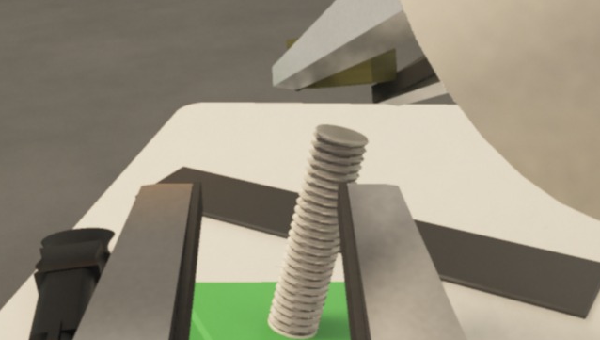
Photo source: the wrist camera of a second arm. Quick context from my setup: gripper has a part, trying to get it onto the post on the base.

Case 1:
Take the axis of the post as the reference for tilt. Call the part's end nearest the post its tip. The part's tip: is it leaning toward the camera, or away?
toward

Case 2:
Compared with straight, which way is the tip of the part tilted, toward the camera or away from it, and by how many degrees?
Toward the camera, 8°

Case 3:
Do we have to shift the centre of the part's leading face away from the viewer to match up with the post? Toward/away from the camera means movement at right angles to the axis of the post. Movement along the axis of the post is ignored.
No

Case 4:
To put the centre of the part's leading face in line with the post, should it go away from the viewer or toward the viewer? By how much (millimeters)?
Toward, 1.4 mm

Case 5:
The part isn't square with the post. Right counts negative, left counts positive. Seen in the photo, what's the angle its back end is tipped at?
19°
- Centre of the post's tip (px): (342, 132)
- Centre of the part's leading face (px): (343, 84)
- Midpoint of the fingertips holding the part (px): (335, 88)
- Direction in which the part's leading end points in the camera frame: [0.09, 0.98, 0.16]
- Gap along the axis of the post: 9.6 mm
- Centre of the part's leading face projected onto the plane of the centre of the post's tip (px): (332, 128)
